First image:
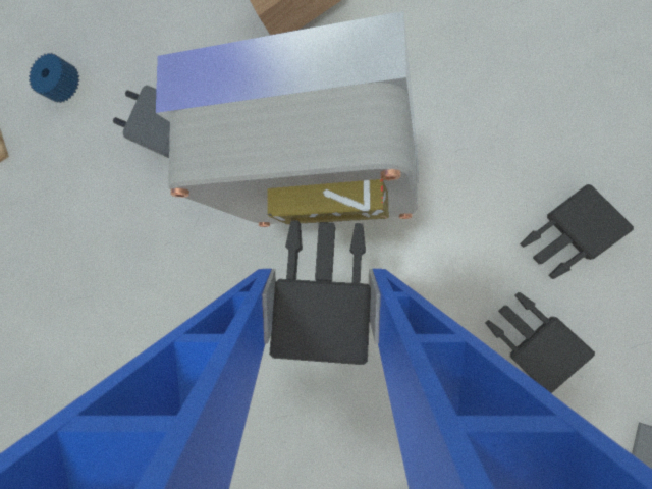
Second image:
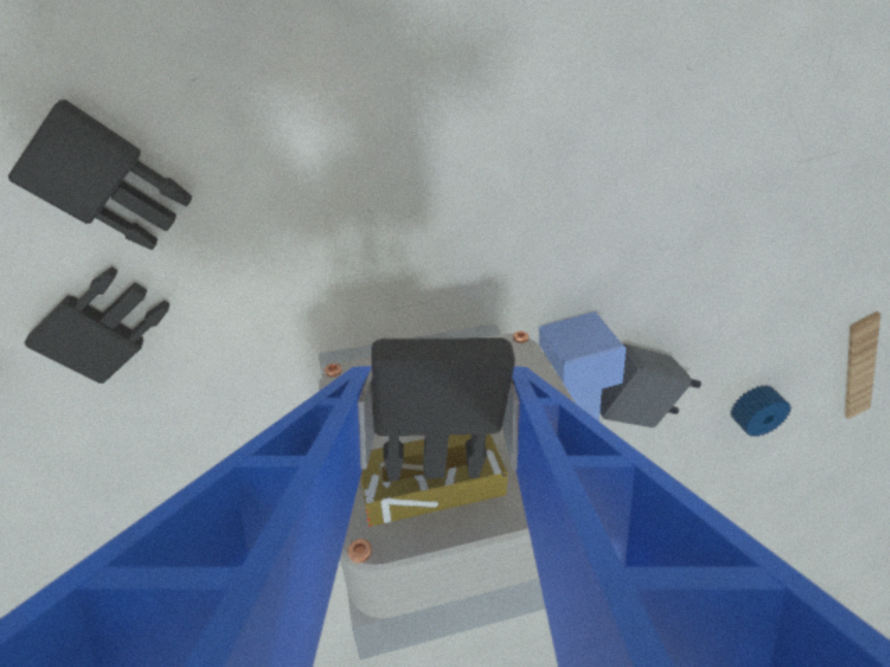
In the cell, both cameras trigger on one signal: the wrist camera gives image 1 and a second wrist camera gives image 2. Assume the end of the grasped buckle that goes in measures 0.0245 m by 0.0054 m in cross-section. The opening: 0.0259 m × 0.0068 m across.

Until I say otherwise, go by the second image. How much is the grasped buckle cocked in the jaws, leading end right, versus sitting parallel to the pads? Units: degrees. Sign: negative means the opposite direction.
-4
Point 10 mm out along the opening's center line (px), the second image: (429, 435)
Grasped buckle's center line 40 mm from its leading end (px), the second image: (443, 352)
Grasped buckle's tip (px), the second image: (433, 470)
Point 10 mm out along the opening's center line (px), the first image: (330, 248)
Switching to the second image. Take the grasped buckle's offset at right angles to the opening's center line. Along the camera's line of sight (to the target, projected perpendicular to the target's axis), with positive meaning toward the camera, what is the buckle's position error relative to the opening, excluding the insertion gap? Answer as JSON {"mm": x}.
{"mm": 5}
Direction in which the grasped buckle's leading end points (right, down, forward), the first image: [0.06, -0.98, 0.17]
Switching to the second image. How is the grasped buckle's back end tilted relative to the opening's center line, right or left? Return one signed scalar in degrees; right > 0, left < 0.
4
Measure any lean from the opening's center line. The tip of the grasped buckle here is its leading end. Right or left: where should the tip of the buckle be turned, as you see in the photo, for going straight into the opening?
right
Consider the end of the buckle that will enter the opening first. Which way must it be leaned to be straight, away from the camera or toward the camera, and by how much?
Toward the camera, 4°
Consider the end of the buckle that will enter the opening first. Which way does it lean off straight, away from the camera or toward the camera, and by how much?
Away from the camera, 4°
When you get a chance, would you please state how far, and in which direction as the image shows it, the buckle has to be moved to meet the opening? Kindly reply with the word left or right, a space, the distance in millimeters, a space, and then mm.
left 1 mm
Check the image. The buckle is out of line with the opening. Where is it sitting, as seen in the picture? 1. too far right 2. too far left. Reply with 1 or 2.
1
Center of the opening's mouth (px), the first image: (330, 217)
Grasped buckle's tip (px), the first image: (327, 223)
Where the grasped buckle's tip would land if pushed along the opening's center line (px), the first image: (327, 215)
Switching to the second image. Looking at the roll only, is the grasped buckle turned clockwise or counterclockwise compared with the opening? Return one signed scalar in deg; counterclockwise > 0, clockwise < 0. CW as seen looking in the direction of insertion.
-10
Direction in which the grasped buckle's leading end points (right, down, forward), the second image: [-0.06, 0.75, 0.66]
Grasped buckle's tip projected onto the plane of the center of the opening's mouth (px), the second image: (433, 477)
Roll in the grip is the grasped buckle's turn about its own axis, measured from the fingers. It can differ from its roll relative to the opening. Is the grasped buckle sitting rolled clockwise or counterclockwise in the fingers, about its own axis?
Counterclockwise
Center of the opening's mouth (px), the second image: (430, 462)
